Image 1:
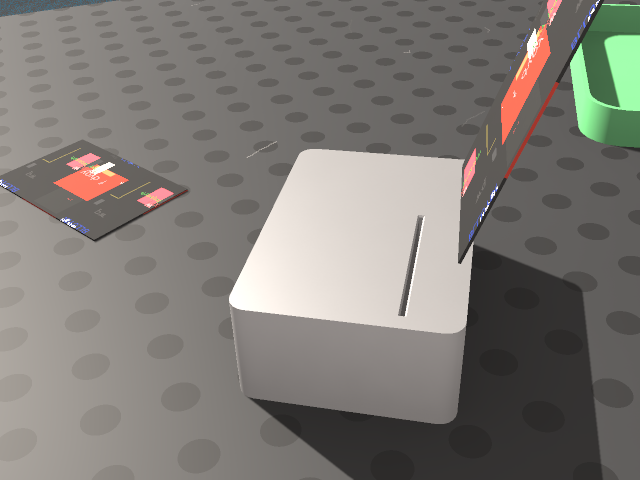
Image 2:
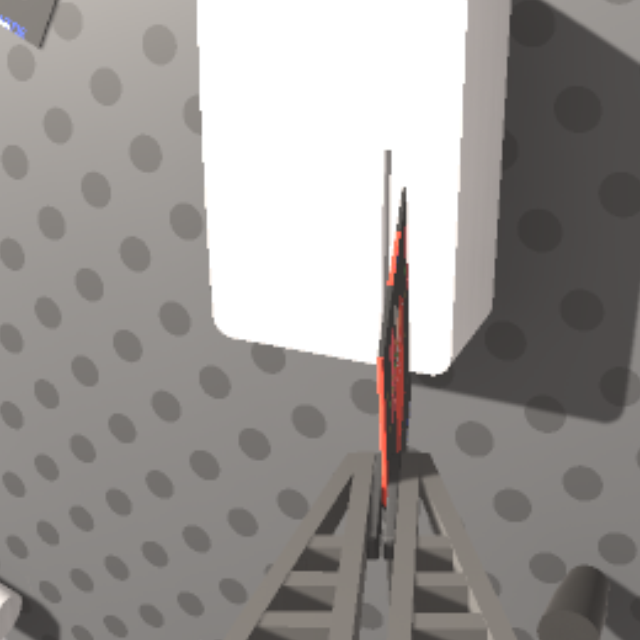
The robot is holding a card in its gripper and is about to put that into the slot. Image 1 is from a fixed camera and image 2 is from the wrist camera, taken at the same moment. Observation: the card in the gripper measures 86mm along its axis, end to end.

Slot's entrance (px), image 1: [412, 261]
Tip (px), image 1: [461, 210]
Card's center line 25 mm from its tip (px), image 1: [496, 143]
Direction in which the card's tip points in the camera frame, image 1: [-0.28, 0.74, 0.60]
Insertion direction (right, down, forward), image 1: [0.03, 0.82, 0.57]
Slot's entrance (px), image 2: [386, 252]
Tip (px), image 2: [406, 295]
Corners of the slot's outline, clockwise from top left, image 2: [385, 154], [390, 155], [387, 343], [382, 342]
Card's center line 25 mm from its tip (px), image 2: [402, 341]
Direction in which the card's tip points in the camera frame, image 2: [0.00, -0.55, 0.84]
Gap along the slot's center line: 21.9 mm
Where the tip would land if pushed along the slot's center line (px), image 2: [437, 264]
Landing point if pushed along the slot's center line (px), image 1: [456, 267]

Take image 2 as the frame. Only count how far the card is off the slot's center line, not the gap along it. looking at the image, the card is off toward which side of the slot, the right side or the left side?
the right side

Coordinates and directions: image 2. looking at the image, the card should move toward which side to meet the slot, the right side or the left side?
the left side

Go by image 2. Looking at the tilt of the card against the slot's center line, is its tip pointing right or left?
Left

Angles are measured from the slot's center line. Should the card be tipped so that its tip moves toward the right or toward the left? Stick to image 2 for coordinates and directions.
Its tip should move toward the right.

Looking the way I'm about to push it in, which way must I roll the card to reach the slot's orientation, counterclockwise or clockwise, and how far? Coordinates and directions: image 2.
Clockwise, 2°.

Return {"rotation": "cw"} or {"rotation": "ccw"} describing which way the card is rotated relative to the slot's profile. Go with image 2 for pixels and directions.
{"rotation": "ccw"}

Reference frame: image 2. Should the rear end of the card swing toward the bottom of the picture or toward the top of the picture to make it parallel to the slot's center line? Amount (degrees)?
Up, 1°

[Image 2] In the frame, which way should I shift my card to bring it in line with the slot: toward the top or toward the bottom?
top

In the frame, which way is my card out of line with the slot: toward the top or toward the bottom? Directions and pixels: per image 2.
bottom
